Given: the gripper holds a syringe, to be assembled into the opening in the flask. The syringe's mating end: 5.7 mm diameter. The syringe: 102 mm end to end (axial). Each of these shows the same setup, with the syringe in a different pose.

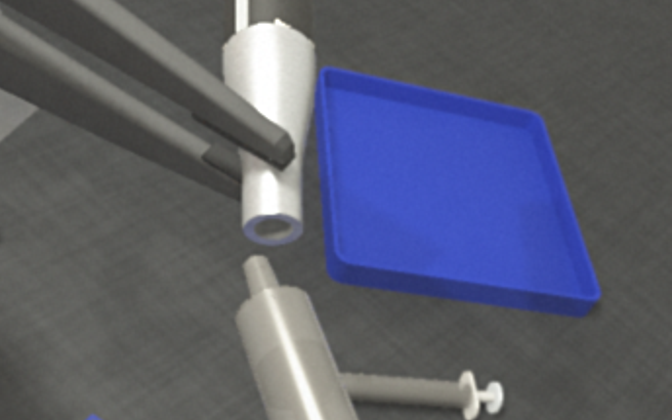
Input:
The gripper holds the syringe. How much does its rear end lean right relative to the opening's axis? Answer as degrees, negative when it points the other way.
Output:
15

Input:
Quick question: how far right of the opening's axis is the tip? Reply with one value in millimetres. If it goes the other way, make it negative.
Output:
-3.5
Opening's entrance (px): (273, 229)

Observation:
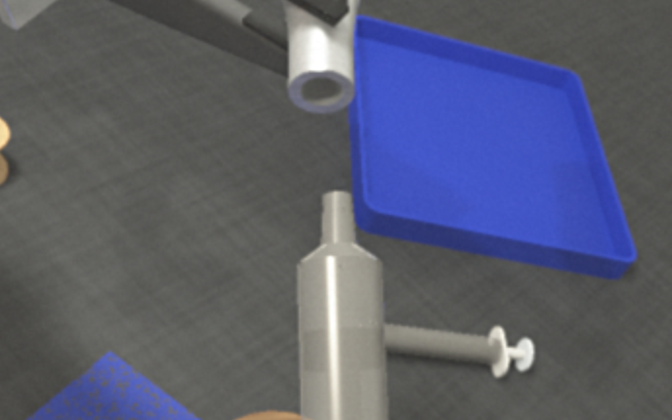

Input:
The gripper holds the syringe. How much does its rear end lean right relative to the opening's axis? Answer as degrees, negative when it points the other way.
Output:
1

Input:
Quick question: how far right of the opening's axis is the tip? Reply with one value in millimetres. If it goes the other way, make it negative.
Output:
2.4
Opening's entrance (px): (321, 91)

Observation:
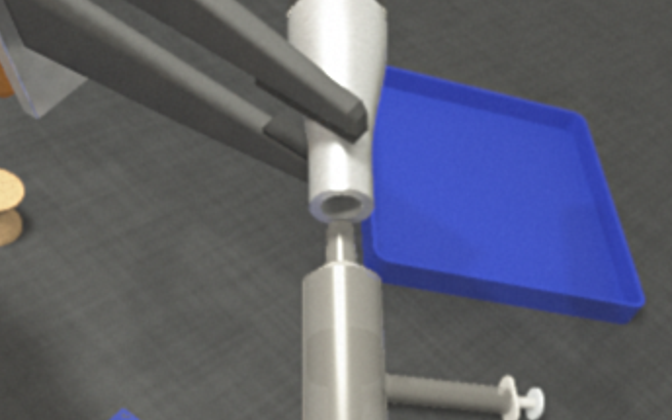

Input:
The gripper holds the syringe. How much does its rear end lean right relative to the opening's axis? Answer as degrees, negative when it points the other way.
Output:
0

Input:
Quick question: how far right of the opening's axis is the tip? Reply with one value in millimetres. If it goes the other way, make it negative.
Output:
-0.3
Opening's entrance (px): (341, 207)

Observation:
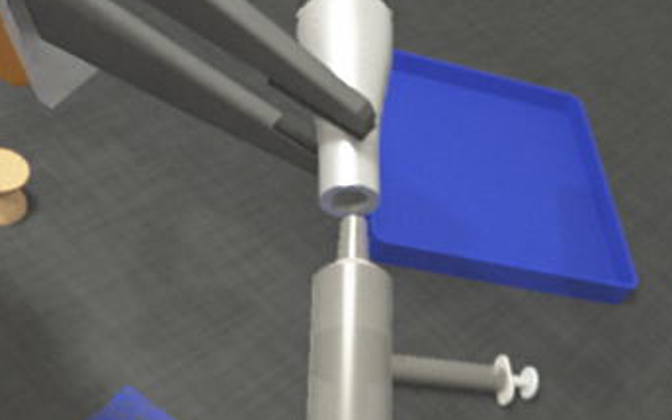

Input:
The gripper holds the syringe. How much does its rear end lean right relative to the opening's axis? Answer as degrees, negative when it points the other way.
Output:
-3

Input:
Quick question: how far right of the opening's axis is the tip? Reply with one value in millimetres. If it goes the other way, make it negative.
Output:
0.7
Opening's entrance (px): (349, 201)

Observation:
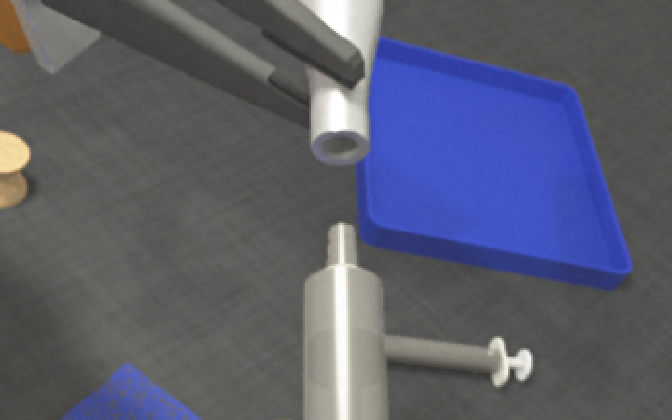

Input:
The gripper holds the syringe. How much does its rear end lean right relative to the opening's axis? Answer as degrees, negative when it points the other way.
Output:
0

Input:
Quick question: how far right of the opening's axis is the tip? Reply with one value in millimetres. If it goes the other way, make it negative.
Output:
0.0
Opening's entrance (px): (340, 147)

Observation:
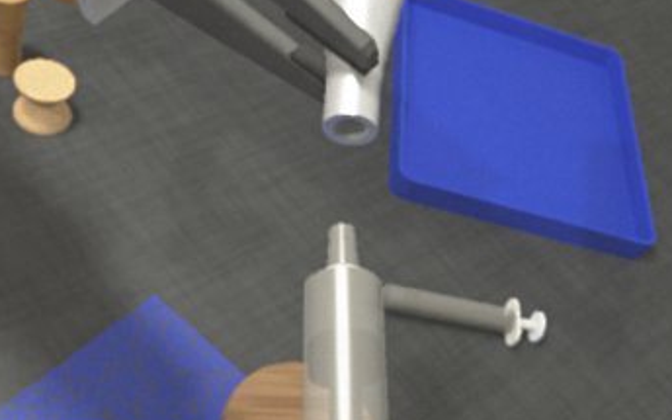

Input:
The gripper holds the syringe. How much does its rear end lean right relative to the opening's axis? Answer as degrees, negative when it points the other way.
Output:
5

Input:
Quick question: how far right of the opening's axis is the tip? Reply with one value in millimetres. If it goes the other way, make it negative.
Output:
0.1
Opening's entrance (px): (350, 129)

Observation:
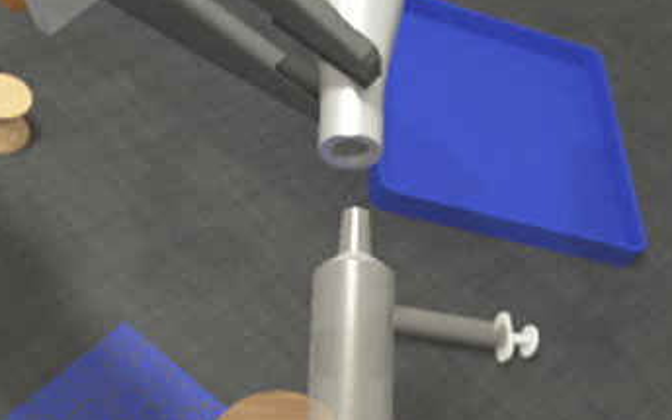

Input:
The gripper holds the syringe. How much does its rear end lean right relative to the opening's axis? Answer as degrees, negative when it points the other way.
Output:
0

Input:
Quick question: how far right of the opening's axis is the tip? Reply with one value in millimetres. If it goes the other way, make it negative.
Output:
1.3
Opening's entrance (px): (350, 151)

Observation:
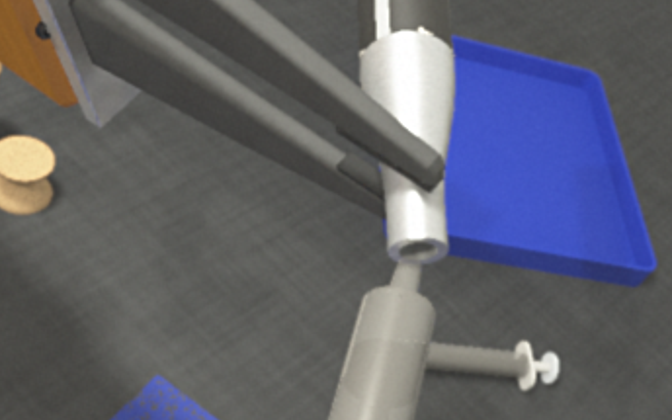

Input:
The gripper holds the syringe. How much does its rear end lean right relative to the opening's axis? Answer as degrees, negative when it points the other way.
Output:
-13

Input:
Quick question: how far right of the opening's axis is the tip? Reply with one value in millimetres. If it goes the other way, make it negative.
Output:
-1.6
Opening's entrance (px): (418, 251)
